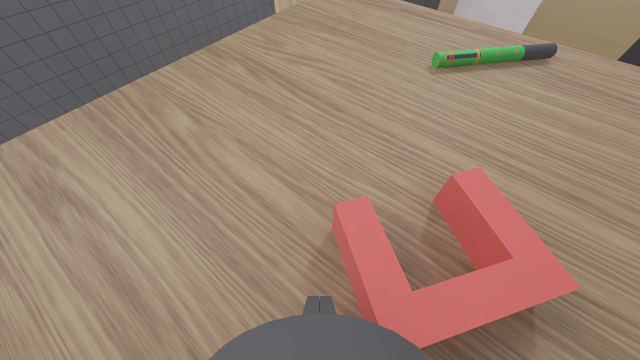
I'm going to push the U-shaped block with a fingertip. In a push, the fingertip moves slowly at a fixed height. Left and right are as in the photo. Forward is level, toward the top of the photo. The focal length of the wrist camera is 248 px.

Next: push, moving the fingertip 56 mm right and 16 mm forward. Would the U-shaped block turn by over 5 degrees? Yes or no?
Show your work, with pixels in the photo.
The push goes from [319, 305] to [419, 274].
In the photo, it goes mostly right.
The center of mass is at [441, 264].
The push's line passes through the center of mass.
Pushing right, through the center of mass, slides it with almost no turn.
Answer: No

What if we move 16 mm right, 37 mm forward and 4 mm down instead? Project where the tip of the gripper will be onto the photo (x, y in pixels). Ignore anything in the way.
[344, 241]

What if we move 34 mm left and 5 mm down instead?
[255, 307]

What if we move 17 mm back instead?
[319, 345]

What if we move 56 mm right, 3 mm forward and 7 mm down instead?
[421, 301]
